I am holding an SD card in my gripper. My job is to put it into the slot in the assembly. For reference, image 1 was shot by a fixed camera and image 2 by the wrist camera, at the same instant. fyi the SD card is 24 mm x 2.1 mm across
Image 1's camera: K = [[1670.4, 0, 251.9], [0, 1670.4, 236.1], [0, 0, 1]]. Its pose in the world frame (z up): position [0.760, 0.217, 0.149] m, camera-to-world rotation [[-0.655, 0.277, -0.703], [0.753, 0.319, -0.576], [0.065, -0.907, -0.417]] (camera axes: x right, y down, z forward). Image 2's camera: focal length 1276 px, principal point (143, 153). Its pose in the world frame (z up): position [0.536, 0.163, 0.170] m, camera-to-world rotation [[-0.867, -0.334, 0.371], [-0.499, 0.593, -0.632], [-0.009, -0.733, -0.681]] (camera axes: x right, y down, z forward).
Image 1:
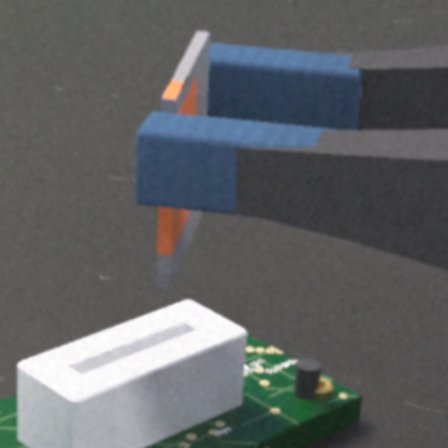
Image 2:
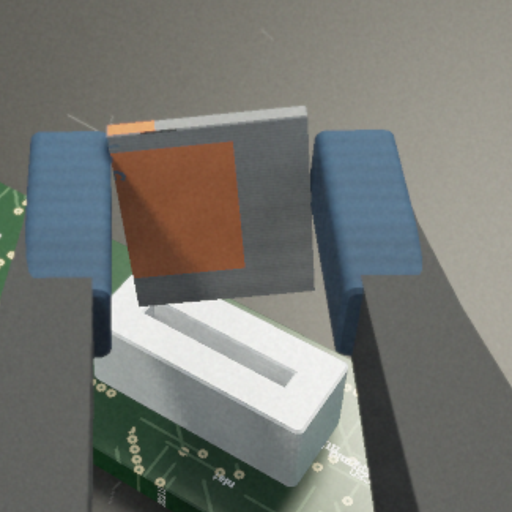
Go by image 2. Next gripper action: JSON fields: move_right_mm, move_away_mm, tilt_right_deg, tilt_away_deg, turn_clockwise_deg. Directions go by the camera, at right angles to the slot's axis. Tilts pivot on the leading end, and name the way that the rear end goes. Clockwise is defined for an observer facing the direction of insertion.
{"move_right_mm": -0.8, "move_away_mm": 6.4, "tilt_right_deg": 6, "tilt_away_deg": 1, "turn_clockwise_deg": 36}
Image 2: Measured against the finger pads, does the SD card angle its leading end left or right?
right
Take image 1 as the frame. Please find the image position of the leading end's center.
(180, 249)
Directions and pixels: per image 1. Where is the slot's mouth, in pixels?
(135, 346)
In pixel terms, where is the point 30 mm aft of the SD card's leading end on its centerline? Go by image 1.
(186, 75)
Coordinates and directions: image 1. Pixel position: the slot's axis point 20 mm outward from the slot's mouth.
(140, 234)
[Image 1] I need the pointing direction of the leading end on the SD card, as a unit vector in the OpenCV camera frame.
[-0.05, 0.86, 0.51]
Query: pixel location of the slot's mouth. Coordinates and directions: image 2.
(217, 341)
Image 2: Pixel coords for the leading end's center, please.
(225, 294)
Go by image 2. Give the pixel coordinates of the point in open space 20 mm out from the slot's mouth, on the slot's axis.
(221, 250)
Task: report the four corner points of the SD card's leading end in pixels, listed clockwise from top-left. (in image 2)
(138, 296), (313, 280), (314, 291), (138, 308)
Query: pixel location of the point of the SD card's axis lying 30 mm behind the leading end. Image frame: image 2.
(207, 132)
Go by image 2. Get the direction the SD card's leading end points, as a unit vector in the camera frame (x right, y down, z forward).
[0.12, 0.72, 0.68]
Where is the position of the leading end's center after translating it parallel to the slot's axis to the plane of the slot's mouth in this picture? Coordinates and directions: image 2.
(221, 376)
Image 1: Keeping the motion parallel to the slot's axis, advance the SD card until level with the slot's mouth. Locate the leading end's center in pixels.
(175, 351)
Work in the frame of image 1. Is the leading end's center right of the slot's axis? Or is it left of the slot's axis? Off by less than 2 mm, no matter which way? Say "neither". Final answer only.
right
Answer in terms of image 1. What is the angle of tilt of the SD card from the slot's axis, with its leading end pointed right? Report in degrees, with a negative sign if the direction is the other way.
1
